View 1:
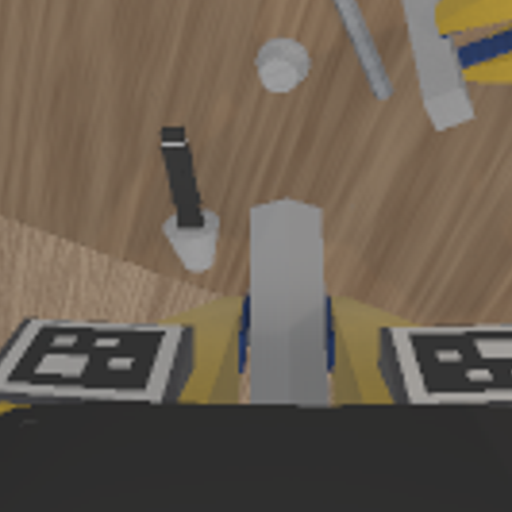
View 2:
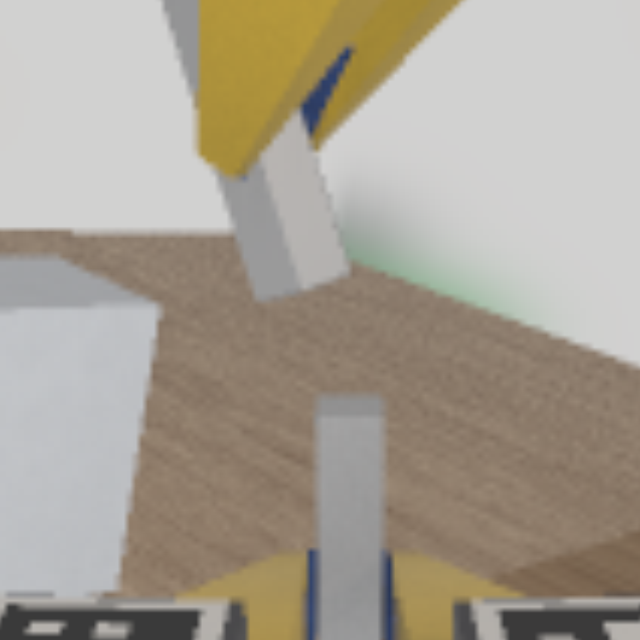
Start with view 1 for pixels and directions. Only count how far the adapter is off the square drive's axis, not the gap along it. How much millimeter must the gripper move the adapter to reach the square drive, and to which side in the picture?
27 mm to the right
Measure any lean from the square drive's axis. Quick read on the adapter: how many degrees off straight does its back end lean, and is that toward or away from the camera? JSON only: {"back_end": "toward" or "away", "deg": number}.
{"back_end": "away", "deg": 18.5}
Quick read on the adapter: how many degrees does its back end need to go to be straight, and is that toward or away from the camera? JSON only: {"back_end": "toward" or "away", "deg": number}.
{"back_end": "toward", "deg": 18.5}
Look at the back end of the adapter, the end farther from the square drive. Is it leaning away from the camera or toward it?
Away
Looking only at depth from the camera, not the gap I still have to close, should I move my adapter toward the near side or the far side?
Toward the near side.
